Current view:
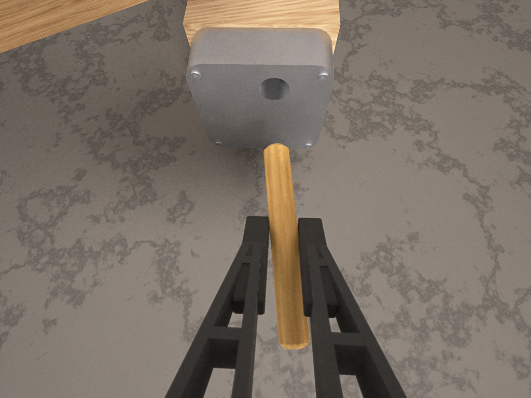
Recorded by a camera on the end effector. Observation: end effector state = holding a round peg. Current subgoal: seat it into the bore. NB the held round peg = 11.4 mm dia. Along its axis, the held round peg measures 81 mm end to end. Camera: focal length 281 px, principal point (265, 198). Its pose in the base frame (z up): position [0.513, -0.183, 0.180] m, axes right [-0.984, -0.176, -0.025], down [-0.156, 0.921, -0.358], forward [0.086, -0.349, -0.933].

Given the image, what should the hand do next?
Tilt the round peg's back end 7° to the left and 2° nearer to the camera, pivoting on its leading end. Shift the round peg 2 mm to the left and 5 mm nearer to the camera. Then slide it straight in.
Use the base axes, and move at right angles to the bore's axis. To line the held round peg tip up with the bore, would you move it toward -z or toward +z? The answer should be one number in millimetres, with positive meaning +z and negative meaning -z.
5
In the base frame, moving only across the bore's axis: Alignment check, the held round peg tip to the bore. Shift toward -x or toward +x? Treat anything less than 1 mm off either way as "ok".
+x
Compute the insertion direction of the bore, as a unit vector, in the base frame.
[0.13, -0.99, 0.00]
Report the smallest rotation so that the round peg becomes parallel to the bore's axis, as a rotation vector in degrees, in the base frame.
[3, 0, -7]
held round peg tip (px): (275, 147)
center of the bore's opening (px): (274, 89)
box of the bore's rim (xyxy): [259, 78, 289, 99]
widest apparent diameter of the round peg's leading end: 17 px
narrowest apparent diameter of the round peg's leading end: 8 px
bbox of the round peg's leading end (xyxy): [267, 143, 284, 151]
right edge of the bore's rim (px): (289, 89)
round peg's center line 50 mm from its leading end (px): (286, 259)
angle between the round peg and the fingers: 40°
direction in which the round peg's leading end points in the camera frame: [-0.07, -0.95, 0.32]
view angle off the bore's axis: 48°
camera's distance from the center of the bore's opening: 14.3 cm
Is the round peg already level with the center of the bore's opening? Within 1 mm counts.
no
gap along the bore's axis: 29 mm
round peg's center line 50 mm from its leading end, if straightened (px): (272, 259)
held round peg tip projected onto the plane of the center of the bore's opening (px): (277, 96)
